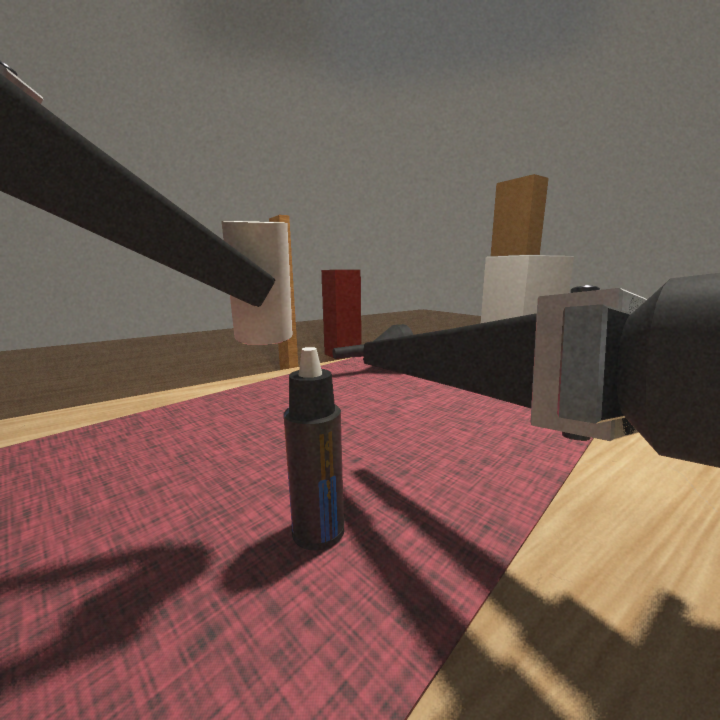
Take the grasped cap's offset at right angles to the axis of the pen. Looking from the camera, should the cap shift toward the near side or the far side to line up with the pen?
Near side
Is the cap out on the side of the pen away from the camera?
Yes
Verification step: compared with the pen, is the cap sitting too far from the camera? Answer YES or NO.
YES
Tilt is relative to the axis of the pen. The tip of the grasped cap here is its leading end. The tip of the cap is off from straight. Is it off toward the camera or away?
away
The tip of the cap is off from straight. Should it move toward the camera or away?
toward
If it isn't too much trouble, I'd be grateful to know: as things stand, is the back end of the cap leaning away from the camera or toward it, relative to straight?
Toward
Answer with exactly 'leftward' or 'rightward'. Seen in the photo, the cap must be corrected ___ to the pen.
rightward
